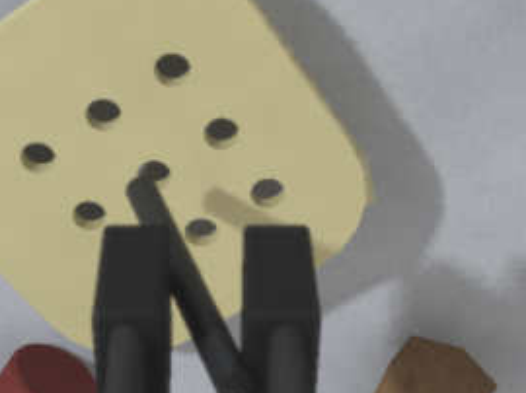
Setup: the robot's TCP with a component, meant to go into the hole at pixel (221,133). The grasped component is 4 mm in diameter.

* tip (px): (141, 189)
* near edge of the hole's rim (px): (222, 118)
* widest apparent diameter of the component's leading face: 32 px
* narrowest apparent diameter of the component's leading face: 26 px
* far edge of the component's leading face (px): (140, 202)
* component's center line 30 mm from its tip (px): (210, 335)
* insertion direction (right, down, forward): [0.00, -0.59, 0.80]
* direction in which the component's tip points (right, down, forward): [-0.29, -0.59, 0.75]
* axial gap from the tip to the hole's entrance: 10.0 mm
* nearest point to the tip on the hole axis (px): (222, 171)
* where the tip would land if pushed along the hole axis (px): (144, 150)
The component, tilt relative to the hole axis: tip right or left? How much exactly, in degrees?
left, 16.9°
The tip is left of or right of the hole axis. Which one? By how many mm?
left, 10.1 mm
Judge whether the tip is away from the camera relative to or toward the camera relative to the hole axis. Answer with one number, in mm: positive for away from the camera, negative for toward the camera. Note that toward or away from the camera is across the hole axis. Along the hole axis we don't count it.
3.0
